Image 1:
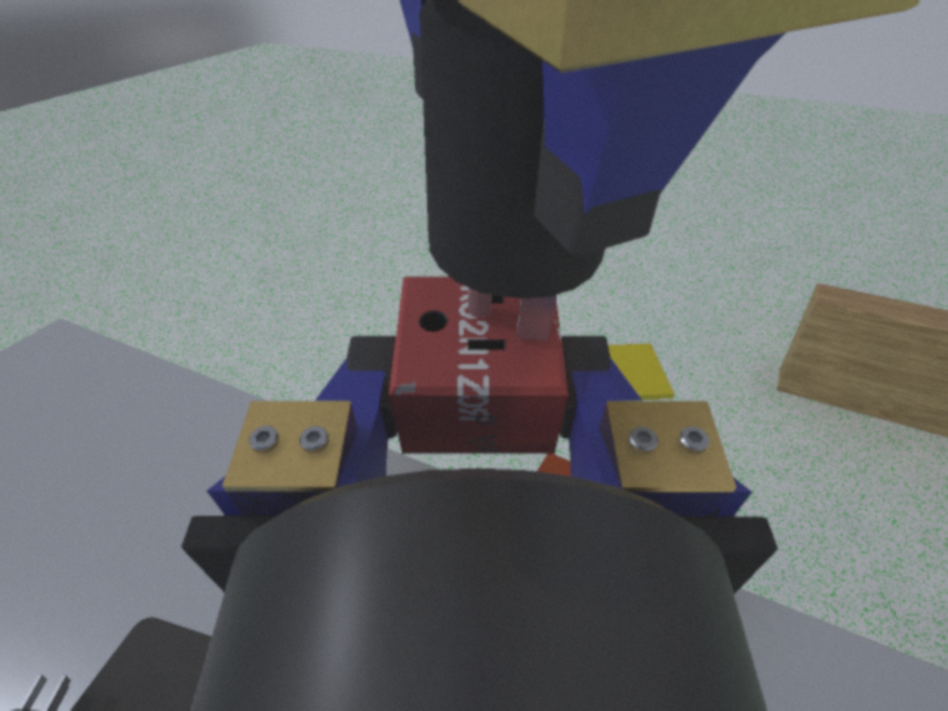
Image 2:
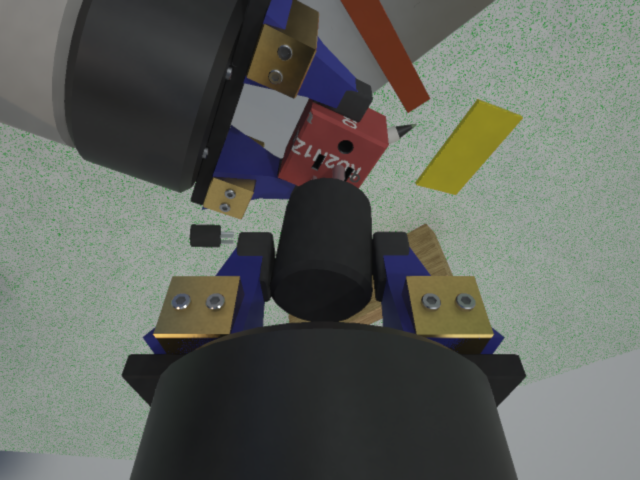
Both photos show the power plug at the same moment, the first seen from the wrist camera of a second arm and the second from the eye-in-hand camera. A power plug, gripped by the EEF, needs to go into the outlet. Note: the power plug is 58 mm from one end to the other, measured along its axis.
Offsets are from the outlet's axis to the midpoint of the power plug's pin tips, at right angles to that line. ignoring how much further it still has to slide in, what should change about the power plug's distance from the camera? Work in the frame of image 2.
make it closer
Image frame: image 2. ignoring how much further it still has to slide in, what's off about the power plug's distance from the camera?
it's too far
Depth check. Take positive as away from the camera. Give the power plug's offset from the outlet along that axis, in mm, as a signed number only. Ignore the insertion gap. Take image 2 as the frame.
+9.4
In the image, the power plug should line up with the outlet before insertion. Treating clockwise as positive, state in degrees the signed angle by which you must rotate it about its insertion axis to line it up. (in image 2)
-3°
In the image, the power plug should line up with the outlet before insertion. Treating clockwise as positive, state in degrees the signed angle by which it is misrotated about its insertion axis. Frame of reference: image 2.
+3°
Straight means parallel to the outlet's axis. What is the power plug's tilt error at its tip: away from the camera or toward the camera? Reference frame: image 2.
The tip is off by 2° toward the camera.
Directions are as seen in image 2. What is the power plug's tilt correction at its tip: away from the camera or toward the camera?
The tip needs 2° away from the camera.
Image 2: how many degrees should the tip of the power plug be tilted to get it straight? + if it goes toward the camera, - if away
-2°
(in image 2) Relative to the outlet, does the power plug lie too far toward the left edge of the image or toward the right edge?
It lies too far toward the left edge.
